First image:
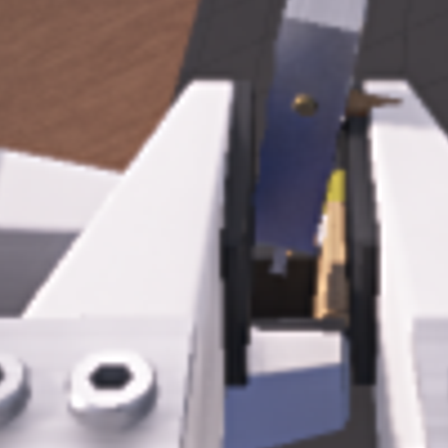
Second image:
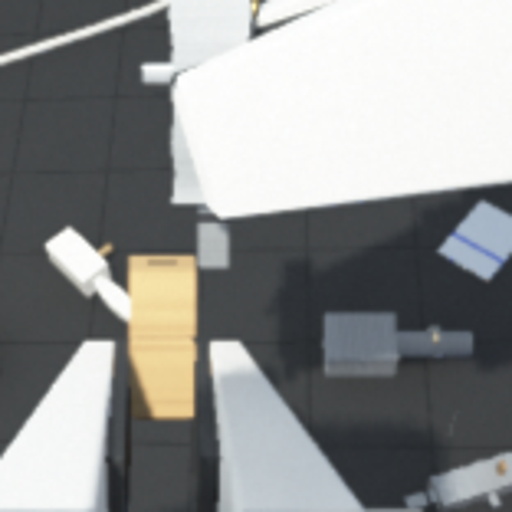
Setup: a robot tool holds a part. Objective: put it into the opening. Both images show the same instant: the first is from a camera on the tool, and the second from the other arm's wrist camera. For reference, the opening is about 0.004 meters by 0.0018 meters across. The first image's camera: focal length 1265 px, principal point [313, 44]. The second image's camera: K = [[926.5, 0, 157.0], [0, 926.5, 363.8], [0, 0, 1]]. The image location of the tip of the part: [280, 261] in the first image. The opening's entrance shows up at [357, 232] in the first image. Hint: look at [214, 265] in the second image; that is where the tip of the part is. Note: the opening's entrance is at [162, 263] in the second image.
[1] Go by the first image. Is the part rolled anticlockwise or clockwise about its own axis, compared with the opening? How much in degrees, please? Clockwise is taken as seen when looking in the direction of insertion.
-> Can't tell exactly from this view: probably between 22.0° clockwise and 13.0° anticlockwise. A closer look or another angle would help.

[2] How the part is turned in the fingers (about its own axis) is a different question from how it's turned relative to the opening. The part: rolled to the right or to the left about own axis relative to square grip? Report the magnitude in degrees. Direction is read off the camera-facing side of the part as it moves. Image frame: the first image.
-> Unclear from this view: probably between 20.0° left and 15.0° right. A closer look or another angle would help.

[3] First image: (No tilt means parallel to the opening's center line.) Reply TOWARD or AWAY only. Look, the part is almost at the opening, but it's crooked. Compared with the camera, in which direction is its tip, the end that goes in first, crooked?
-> TOWARD

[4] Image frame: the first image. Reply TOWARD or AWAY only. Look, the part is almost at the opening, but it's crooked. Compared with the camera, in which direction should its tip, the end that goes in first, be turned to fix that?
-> AWAY

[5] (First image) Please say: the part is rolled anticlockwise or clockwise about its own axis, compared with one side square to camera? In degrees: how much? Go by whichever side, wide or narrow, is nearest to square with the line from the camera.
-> Can't tell exactly from this view: somewhere between 26.0° clockwise and 17.0° anticlockwise. A closer look or another angle would help.

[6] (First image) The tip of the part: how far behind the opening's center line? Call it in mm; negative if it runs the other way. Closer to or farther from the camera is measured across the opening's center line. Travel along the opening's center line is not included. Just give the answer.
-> -7.8

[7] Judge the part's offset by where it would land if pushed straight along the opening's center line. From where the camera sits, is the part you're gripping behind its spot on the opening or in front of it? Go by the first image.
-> In front
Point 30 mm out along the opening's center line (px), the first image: [382, 61]
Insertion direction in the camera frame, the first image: [-0.07, 0.71, 0.70]
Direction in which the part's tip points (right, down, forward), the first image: [-0.13, 0.72, 0.68]
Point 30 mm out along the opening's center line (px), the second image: [162, 39]
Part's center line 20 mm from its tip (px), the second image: [214, 108]
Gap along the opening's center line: 2.8 mm
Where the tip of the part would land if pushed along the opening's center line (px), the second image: [213, 285]
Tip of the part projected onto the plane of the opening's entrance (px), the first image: [279, 275]
